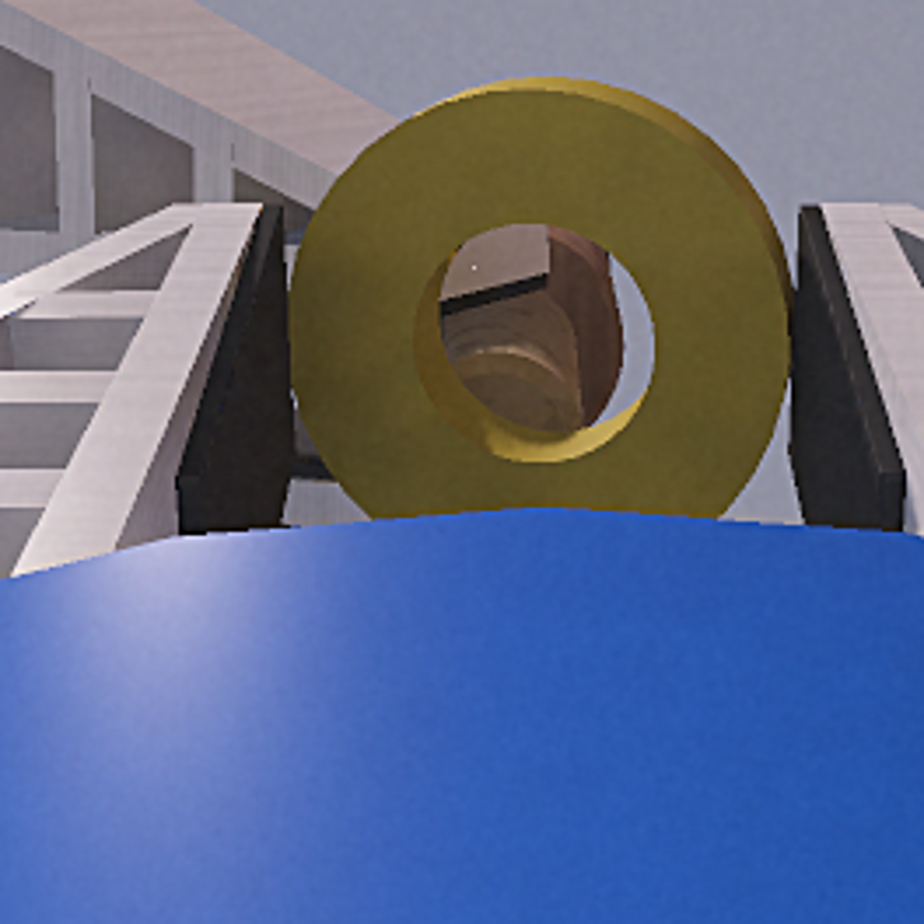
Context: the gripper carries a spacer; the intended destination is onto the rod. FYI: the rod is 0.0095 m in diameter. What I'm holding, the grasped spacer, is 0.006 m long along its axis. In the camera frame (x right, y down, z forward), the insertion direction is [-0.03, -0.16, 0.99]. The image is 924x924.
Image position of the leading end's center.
(553, 319)
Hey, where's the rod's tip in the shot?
(495, 443)
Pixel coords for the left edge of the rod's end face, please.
(424, 443)
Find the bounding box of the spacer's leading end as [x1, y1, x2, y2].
[318, 77, 794, 550]
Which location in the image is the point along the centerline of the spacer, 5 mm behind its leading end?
(535, 340)
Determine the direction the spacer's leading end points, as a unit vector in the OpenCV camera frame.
[0.15, -0.21, 0.97]
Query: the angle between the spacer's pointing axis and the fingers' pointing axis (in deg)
15°
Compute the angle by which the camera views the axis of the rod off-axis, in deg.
12°
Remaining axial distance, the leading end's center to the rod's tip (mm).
Can't tell exactly when looking along the axis: roughly 0 to 8 mm. A side view would help.
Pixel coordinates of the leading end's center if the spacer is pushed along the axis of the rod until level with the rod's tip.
(552, 308)
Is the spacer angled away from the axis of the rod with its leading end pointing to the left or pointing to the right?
right
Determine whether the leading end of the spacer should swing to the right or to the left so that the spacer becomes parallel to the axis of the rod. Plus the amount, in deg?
left, 10°
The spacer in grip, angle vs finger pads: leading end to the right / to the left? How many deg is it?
right, 10°
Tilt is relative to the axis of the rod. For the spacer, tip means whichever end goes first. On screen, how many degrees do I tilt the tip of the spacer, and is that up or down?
3°, down
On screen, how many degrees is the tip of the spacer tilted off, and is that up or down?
3°, up
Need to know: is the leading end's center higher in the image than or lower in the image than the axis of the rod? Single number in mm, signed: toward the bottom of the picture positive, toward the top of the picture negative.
-7.2
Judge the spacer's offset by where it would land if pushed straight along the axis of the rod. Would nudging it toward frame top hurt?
Yes
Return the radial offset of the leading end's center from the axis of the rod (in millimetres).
7.8 mm
